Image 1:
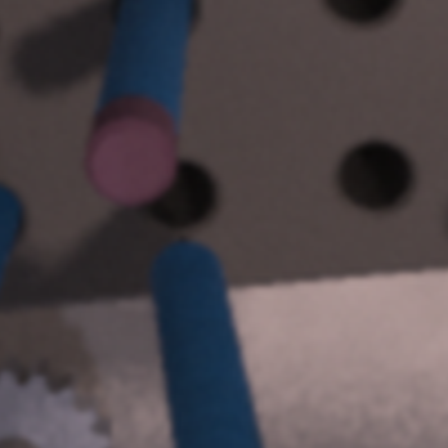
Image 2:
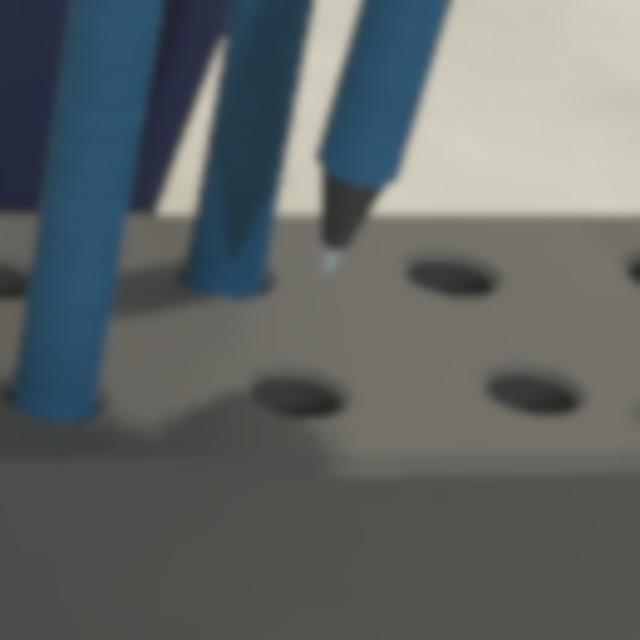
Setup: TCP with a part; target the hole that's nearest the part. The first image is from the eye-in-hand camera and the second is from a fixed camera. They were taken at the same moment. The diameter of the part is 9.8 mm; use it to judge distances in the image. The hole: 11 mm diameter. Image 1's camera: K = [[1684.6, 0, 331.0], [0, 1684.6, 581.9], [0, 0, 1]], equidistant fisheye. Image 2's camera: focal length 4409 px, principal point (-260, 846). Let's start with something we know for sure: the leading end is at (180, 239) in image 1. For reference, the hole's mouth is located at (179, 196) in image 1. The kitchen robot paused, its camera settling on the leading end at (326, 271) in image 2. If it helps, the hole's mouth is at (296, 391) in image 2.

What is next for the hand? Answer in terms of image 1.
Tilt the part's tail end 5° left, pivoting on its leading end. Shift the part 0.0006 m left. Then push it straight in.

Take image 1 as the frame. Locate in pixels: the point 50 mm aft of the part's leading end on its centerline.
(209, 399)

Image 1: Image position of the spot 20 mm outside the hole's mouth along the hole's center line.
(174, 247)

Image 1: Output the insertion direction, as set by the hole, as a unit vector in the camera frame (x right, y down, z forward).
[-0.05, -0.56, 0.83]

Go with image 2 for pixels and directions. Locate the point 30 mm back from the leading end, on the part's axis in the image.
(397, 30)

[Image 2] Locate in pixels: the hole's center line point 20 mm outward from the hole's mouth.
(326, 236)

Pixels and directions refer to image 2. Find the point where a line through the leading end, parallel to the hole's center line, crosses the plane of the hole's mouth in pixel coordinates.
(302, 393)

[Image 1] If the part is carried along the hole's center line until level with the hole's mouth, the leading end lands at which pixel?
(182, 199)

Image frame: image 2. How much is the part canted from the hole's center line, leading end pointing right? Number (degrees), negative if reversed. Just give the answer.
-5

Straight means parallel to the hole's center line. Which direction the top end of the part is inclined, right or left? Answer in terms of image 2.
It is inclined to the right.
